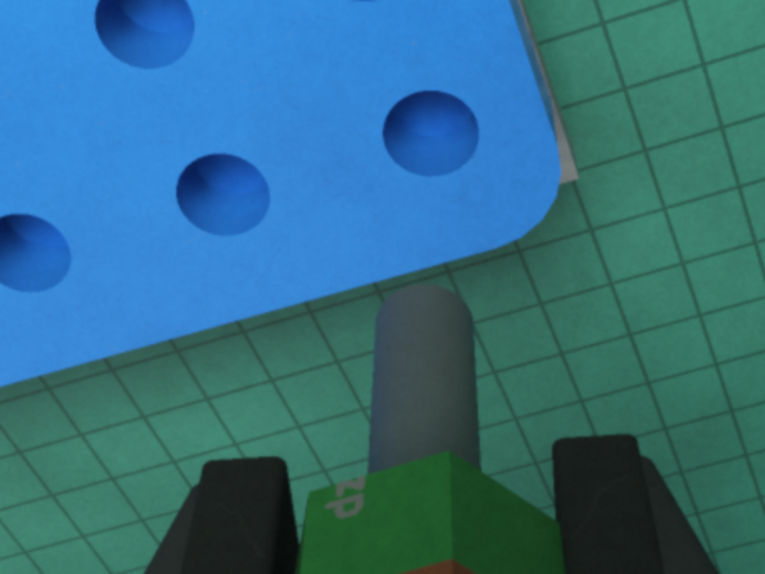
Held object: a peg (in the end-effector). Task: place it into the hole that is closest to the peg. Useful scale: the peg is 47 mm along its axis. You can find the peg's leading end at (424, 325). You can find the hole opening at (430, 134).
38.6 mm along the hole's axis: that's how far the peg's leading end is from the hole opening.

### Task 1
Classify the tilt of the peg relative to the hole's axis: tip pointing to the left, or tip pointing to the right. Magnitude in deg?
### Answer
1 degree left

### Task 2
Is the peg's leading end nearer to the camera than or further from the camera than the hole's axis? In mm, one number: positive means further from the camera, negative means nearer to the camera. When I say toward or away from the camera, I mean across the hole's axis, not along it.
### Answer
1.0

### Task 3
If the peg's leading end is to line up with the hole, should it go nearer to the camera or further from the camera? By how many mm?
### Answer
1.0 mm nearer
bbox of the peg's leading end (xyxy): [375, 284, 473, 365]
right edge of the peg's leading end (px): (473, 326)
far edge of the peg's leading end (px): (423, 365)
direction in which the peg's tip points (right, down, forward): [0.00, -0.45, 0.90]
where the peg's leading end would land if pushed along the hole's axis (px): (430, 141)
